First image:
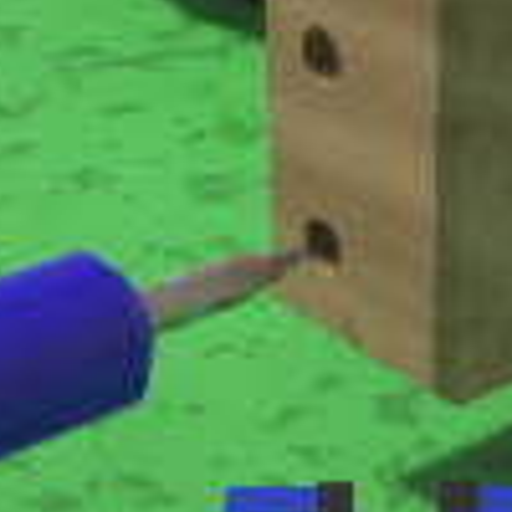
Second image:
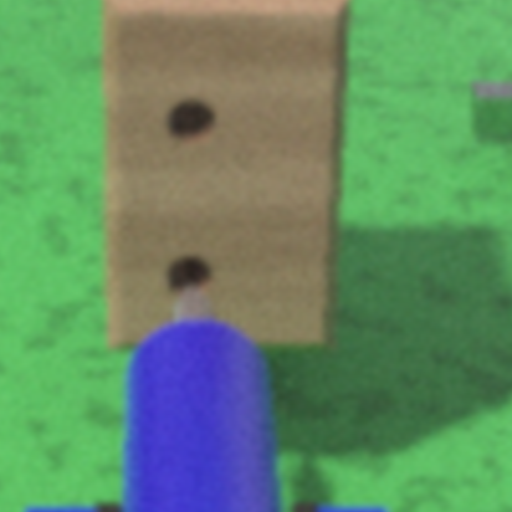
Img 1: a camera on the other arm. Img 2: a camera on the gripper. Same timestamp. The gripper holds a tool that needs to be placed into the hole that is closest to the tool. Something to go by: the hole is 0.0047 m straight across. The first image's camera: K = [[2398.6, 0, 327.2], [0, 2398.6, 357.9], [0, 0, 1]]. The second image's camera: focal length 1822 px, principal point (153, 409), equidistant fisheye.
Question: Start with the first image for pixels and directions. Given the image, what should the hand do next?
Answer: It's lined up and straight, so slide it straight in.
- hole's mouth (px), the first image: (322, 246)
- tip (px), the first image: (303, 254)
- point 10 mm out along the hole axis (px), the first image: (223, 284)
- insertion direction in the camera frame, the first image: [0.78, -0.32, 0.55]
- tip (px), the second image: (192, 286)
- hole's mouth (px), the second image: (189, 277)
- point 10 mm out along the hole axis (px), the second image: (191, 323)
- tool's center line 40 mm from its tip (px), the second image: (202, 507)
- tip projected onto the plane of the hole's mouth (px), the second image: (191, 276)
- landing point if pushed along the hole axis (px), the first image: (324, 247)

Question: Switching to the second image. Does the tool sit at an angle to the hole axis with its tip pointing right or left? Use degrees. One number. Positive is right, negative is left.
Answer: 0
